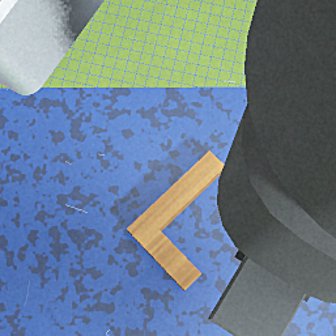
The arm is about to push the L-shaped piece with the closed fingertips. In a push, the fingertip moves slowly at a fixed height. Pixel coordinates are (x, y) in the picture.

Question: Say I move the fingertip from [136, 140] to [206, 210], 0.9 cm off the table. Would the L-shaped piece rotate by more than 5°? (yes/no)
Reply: yes
